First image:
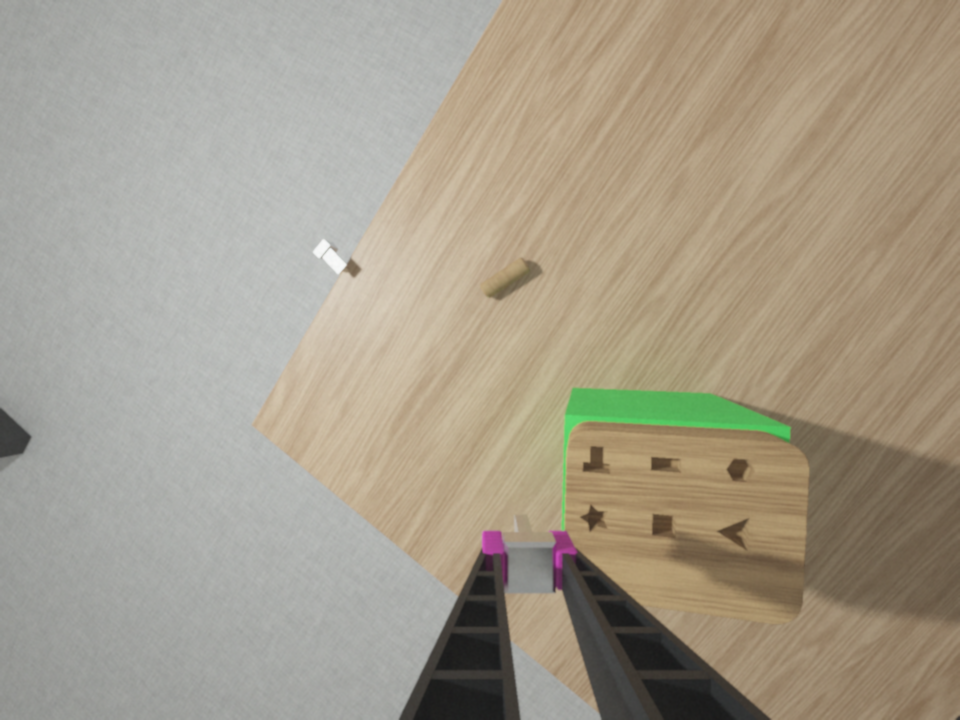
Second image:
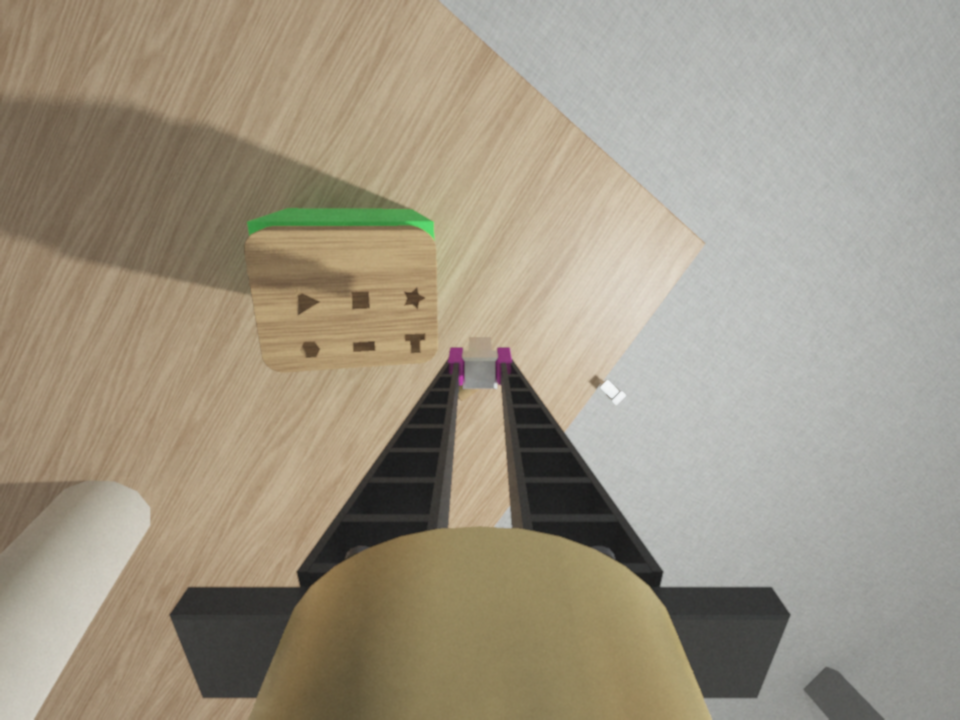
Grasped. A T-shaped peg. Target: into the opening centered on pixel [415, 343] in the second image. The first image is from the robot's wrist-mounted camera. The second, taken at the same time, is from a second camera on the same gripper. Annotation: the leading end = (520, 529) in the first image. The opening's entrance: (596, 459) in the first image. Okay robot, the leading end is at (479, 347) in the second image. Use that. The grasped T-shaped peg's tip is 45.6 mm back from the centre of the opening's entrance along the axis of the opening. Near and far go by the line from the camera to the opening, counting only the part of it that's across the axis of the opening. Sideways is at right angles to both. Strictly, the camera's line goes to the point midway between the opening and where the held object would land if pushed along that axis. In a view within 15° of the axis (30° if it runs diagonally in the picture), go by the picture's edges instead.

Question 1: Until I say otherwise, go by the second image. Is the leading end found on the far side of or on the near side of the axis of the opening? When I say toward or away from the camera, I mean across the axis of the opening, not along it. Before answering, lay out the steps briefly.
The second image: leading end at (479, 347), opening at (415, 343)
The first image: leading end at (520, 529), opening at (596, 459)
Let g be the gap along the axis, d the offset away from the second image's camera, and s the offset to the right in the second image
s ≈ 27.0 mm
In the second image it looks 9.4 mm out along the axis: 0.34 g + 0.93 d - 0.16 s = 9.4
In the first image it looks 20.7 mm out along the axis: 0.25 g - 0.93 d + 0.28 s = 20.7
Solving: g = 45.5 mm, d = -1.9 mm
Answer: Near side

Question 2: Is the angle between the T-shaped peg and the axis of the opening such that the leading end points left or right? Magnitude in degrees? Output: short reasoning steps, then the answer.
Leading end at (479, 347)
20 mm back along its center line: (479, 366)
If it were straight, that would be at (491, 363)
The difference has a component of 11.4 px left
At about 2.52 px/mm, that's 11.4 / 2.52 = 4.5 mm
Its rear end leans asin(4.5 / 20) = 13° that way, so its leading end points right
Answer: 13° right

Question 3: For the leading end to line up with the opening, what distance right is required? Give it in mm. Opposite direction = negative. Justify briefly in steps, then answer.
Leading end at (479, 347), opening at (415, 343)
Gap along the axis ≈ 45.6 mm
Pushed straight in, it lands at (460, 318)
Its miss has a component of 51.3 px right
Scale that way ≈ 1.9 px/mm
Offset = 51.3 / 1.9 = 27.0 mm
Answer: -27.0
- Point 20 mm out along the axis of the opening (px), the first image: (598, 473)
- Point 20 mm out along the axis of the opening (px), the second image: (419, 356)
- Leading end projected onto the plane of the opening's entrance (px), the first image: (536, 484)

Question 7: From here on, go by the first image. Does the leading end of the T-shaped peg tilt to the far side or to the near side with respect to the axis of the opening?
Far side

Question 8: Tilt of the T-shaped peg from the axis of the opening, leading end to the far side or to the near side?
Far side

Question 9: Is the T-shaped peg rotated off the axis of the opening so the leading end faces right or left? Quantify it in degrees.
13° left

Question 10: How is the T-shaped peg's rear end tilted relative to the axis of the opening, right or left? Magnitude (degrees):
13° right
